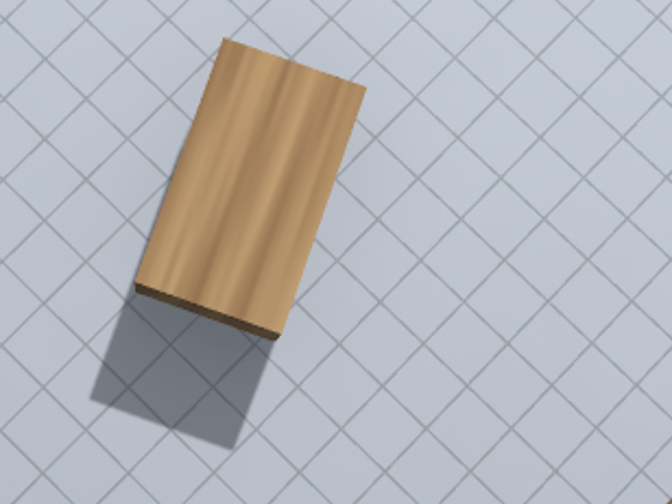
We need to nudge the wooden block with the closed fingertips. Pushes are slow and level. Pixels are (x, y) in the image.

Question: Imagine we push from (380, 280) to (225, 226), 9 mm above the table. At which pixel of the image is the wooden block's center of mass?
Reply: (249, 191)

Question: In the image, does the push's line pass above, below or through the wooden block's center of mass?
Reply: Below it

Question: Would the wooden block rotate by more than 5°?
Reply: Yes.
